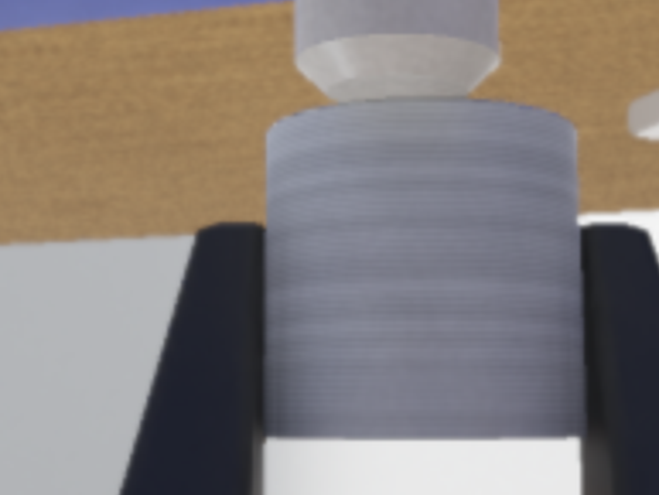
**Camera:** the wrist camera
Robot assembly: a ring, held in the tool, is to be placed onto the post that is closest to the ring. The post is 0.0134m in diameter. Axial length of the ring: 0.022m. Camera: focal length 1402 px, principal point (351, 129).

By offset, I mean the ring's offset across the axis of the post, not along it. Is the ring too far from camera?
Yes
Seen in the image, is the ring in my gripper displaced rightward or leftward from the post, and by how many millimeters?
Rightward, 1.6 mm
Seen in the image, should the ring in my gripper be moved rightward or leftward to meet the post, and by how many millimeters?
Leftward, 1.6 mm
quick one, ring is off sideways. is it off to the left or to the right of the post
to the right
